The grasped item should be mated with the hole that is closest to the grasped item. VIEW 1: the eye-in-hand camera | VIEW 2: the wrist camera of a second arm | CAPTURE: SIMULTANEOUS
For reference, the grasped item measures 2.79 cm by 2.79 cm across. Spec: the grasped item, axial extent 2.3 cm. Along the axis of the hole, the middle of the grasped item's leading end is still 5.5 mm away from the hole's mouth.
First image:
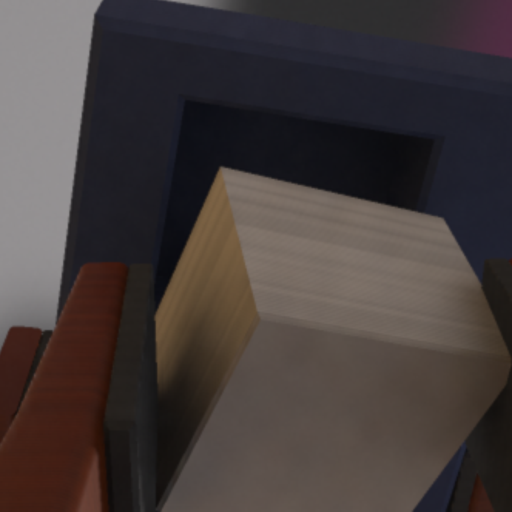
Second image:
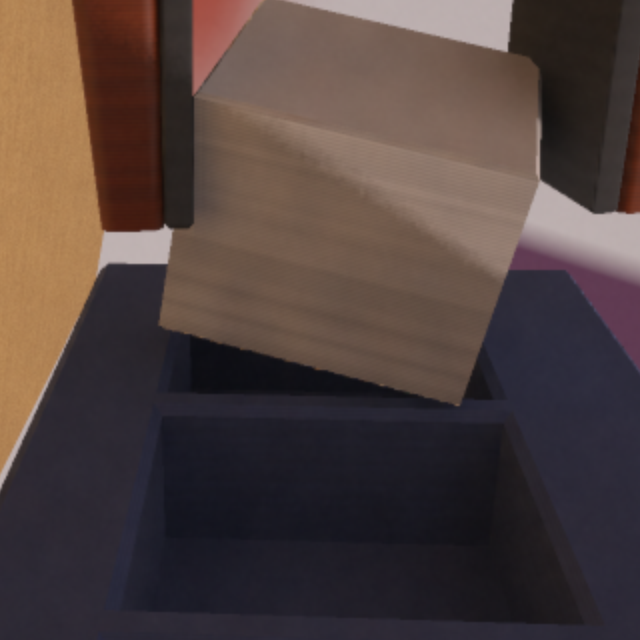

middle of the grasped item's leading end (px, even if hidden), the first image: (287, 283)
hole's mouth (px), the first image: (286, 237)
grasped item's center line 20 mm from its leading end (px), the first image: (328, 416)
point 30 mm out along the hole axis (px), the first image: (316, 378)
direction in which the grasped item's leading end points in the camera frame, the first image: [-0.14, -0.55, 0.83]
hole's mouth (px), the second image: (324, 332)
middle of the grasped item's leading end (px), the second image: (330, 293)
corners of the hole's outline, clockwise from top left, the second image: (189, 282), (451, 287), (496, 396), (166, 388)
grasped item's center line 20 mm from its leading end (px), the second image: (377, 105)
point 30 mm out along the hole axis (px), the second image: (337, 34)
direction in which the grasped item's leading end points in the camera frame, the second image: [-0.15, 0.79, 0.59]
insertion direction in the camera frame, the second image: [0.00, 0.91, 0.41]
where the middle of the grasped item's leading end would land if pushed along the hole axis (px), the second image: (327, 344)
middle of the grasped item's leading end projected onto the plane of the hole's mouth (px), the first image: (283, 261)
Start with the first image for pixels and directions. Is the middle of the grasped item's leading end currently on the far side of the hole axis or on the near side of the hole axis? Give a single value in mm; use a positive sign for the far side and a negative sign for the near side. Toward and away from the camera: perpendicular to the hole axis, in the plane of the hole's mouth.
3.3
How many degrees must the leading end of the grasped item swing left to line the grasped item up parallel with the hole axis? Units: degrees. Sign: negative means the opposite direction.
-4
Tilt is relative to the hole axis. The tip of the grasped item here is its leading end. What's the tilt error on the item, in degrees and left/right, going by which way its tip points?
4° left
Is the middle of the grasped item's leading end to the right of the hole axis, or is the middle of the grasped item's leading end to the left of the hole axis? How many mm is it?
left, 1.0 mm
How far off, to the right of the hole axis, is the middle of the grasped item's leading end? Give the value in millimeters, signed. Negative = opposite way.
-1.0
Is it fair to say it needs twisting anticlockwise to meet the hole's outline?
Yes
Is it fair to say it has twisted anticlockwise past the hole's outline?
No
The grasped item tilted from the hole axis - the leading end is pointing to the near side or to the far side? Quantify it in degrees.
near side, 15°
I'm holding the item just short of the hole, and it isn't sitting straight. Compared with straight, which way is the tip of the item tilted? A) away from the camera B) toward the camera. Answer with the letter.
B
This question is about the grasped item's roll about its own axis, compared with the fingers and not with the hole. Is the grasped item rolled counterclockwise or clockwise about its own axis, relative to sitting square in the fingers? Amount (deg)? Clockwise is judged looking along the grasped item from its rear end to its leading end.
clockwise, 21°
